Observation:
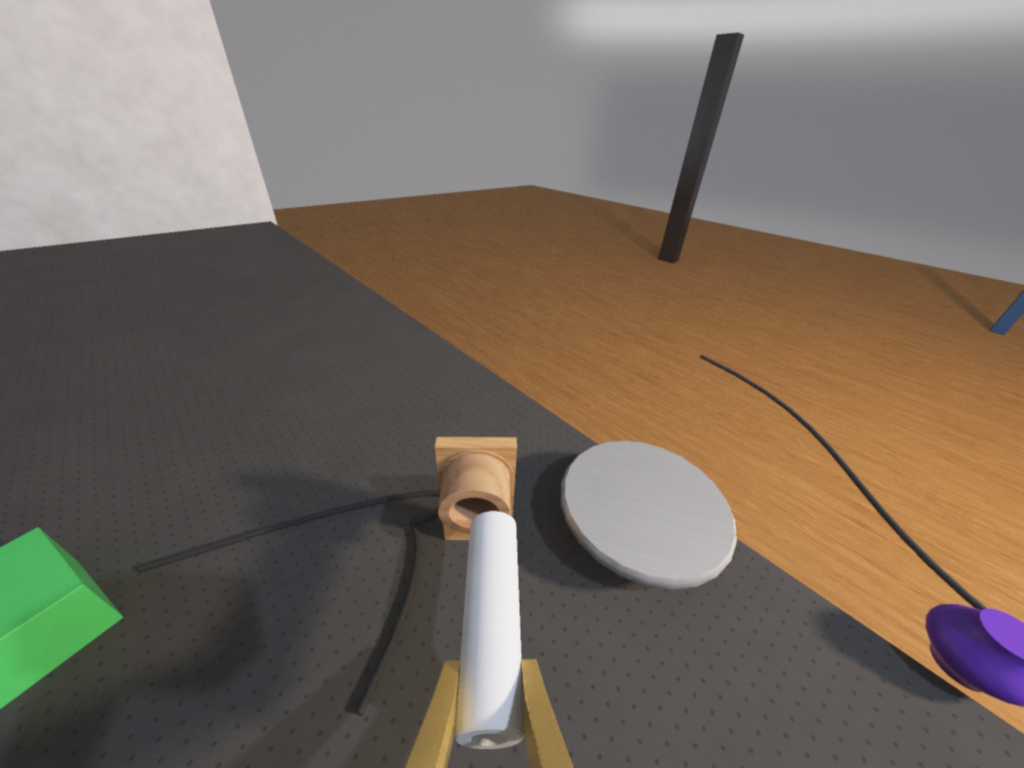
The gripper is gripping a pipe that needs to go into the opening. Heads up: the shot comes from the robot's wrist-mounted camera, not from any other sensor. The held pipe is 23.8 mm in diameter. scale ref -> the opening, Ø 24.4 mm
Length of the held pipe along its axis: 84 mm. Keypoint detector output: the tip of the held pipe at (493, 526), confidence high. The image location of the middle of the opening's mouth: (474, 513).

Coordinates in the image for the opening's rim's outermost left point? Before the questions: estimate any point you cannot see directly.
(451, 513)
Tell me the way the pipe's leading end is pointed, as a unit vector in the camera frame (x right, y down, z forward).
[-0.03, -0.56, 0.83]
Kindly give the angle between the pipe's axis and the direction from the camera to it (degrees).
55
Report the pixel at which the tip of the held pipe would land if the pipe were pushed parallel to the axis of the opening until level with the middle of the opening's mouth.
(493, 511)
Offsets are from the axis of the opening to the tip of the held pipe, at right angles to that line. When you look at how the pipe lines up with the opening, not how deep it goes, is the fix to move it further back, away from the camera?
Yes
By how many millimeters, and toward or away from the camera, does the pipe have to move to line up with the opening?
2 mm away from the camera.
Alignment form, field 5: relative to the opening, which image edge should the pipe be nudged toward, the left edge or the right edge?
Left edge
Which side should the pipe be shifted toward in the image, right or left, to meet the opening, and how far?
Left, 10 mm
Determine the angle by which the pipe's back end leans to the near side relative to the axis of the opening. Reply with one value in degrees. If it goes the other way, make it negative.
1
